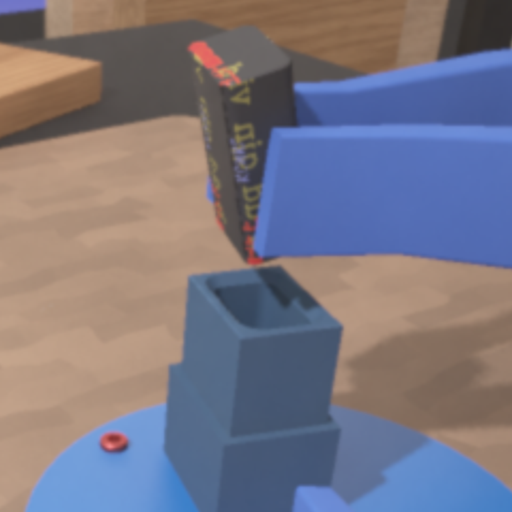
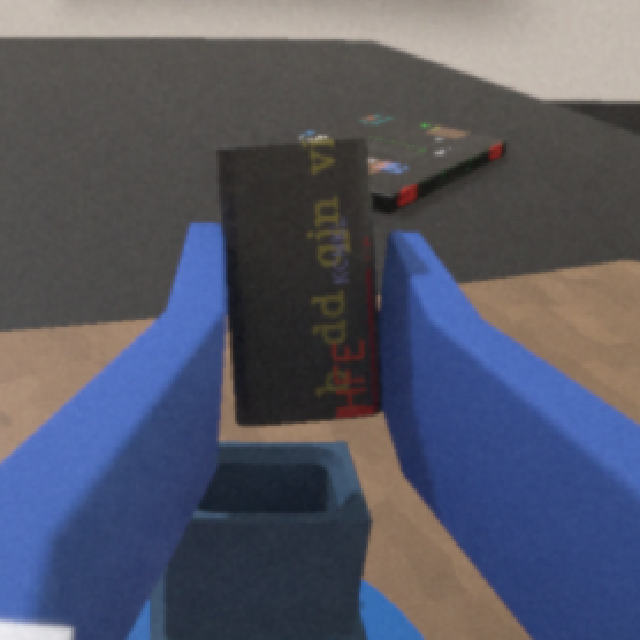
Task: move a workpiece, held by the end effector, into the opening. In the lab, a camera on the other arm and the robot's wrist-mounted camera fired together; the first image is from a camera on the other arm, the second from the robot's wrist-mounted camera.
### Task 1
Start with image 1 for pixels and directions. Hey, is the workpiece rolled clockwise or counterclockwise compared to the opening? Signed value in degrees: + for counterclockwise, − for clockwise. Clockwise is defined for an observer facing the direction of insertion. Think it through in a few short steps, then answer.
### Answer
Across its leading end, its midline runs from (230, 242) to (291, 222)
Matched to the opening, that would run from (230, 243) to (291, 221)
So it's rolled about 2° clockwise
=> -2
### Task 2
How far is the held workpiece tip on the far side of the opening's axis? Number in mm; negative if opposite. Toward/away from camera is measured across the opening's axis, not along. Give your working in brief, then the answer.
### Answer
Image 1: leading end at (261, 232), opening at (262, 298)
Image 2: leading end at (306, 410), opening at (264, 477)
Let g be the gap along the axis, d the offset away from image 1's camera, and s the offset to the right in image 1
s ≈ -1.6 mm
In image 1 it looks 12.2 mm out along the axis: 0.9 g + 0.44 d = 12.2
In image 2 it looks 4.8 mm across the axis (right is positive): 0.95 d - 0.3 s = 4.8
Solving: g = 11.3 mm, d = 4.5 mm
=> +4.5
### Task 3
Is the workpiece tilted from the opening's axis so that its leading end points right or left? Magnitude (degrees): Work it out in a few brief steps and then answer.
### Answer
Leading end at (261, 232)
30 mm back along its center line: (242, 85)
If it were straight, that would be at (279, 70)
The difference has a component of 34.6 px left
At about 5.97 px/mm, that's 34.6 / 5.97 = 5.8 mm
Its back end leans asin(5.8 / 30) = 11° that way, so its leading end points right
=> 11 degrees right
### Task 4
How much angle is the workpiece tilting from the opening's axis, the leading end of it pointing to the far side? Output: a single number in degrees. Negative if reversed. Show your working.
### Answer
If it were straight, the workpiece would be seen about 68° from end-on
It's seen about 56° from end-on
Its back end leans 68 - 56 = 12° to the near side, so its leading end points to the far side
=> +12
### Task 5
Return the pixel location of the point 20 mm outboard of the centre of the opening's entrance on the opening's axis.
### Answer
(274, 198)
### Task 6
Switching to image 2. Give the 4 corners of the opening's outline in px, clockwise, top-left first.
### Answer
(191, 451), (328, 452), (343, 503), (193, 504)
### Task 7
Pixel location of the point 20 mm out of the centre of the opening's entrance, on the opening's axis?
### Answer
(275, 351)
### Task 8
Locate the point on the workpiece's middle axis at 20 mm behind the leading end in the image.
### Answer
(297, 263)
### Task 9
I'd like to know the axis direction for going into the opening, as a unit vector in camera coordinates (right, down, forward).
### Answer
[-0.05, 0.97, 0.25]
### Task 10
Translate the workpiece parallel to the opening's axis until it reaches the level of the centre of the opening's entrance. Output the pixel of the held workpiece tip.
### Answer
(299, 479)
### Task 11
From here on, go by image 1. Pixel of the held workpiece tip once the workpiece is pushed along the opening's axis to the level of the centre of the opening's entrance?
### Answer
(254, 287)
